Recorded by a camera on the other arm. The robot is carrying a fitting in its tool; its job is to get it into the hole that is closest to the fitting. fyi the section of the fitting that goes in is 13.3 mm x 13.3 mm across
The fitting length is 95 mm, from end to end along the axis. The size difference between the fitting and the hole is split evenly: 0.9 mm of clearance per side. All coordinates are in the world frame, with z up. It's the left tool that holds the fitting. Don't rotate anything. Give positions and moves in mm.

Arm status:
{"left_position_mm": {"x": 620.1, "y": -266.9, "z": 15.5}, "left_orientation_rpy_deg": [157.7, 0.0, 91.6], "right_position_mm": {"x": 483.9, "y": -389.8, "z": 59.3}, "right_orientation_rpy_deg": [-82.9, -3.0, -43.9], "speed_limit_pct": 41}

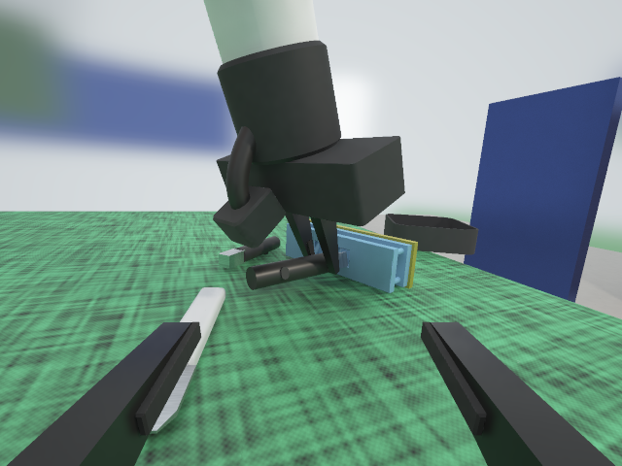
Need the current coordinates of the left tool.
{"x": 620.1, "y": -266.9, "z": 15.5}
